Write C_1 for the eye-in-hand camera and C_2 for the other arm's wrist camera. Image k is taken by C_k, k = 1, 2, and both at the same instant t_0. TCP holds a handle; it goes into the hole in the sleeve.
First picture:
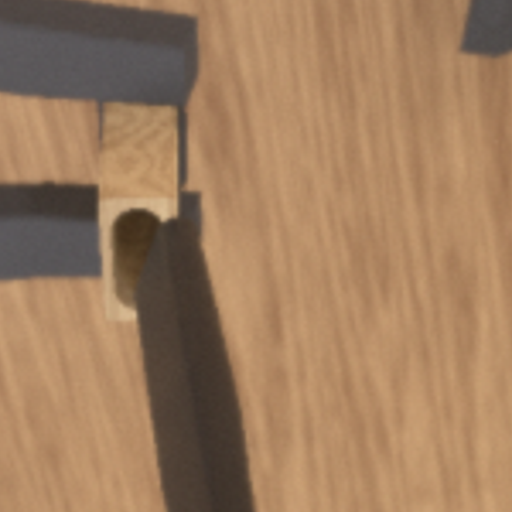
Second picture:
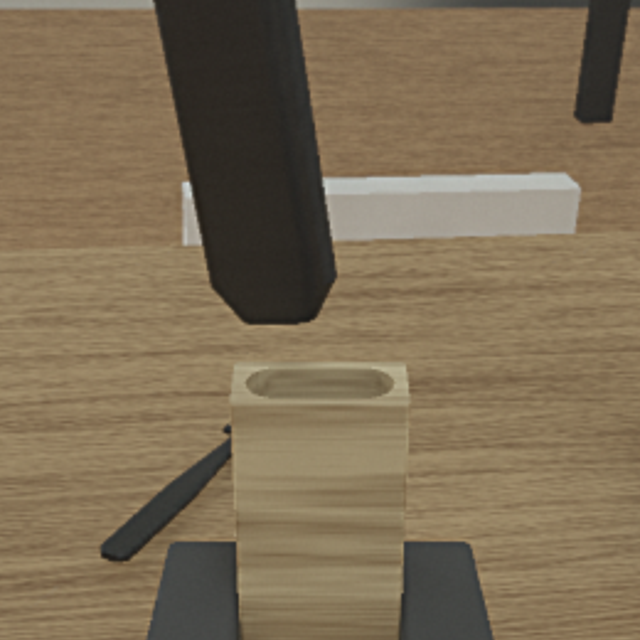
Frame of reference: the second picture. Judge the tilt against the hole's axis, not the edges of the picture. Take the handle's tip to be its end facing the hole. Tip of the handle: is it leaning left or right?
Right.
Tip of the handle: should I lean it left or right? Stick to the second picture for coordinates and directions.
Left.
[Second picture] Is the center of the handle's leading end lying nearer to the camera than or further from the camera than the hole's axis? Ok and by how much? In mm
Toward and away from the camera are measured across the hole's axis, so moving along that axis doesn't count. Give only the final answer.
further, 3.4 mm
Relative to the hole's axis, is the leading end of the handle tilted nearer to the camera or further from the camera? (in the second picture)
nearer
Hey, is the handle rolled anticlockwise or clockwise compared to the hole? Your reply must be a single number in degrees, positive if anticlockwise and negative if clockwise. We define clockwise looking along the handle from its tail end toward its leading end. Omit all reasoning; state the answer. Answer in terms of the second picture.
-22
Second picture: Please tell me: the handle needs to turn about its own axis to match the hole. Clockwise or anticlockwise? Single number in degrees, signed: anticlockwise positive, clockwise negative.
22
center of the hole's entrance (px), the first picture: (139, 260)
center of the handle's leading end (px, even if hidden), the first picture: (164, 254)
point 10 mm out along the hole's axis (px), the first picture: (138, 302)
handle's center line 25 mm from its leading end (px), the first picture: (179, 338)
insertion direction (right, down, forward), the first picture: [-0.02, -0.67, 0.74]
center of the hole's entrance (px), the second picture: (320, 382)
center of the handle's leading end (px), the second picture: (279, 318)
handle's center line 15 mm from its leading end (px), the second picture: (253, 168)
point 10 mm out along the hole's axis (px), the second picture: (320, 289)
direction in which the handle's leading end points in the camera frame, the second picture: [0.15, 0.86, 0.49]
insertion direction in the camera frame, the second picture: [0.00, 0.83, 0.56]
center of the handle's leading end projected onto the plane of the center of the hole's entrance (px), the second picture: (280, 368)
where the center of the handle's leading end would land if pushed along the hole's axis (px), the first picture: (164, 232)
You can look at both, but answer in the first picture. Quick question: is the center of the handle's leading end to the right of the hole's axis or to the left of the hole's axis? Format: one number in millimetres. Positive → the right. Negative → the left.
3.1
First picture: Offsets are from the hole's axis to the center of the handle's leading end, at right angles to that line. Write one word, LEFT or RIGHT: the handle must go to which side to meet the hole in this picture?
LEFT
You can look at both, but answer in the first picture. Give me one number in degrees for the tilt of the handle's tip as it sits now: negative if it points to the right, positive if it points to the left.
+4°
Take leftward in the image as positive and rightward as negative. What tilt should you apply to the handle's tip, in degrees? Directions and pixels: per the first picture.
-4°
